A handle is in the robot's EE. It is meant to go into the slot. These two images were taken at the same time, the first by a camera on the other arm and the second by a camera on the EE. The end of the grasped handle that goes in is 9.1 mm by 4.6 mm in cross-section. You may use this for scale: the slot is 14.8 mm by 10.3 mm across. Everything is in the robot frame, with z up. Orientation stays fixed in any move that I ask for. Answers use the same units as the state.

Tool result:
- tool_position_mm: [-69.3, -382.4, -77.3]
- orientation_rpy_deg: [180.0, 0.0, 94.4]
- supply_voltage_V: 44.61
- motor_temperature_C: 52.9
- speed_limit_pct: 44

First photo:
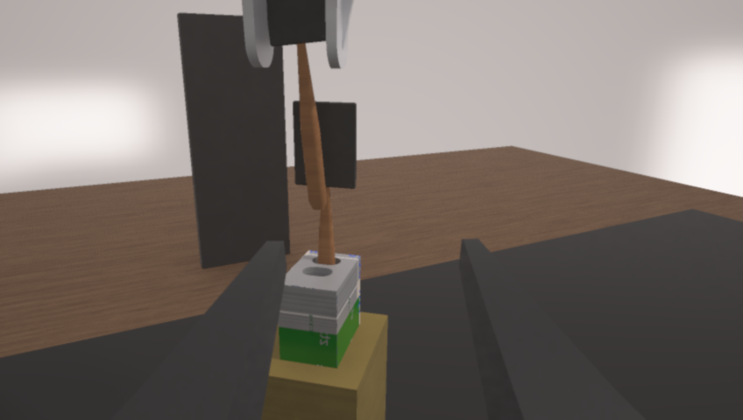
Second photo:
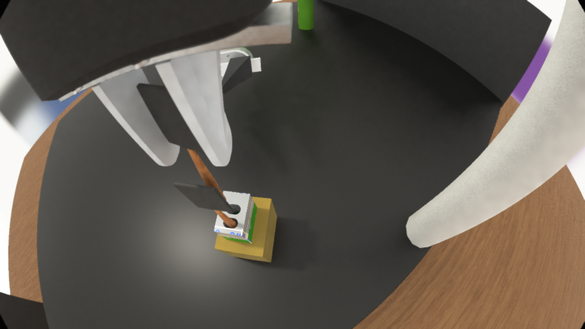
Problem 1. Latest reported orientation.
[180.0, 0.0, 94.4]
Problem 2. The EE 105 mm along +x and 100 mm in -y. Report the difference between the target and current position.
[105.0, -100.0, 0.0]
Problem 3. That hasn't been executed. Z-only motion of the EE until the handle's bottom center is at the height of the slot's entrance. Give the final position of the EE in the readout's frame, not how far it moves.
[-69.3, -382.4, -107.4]
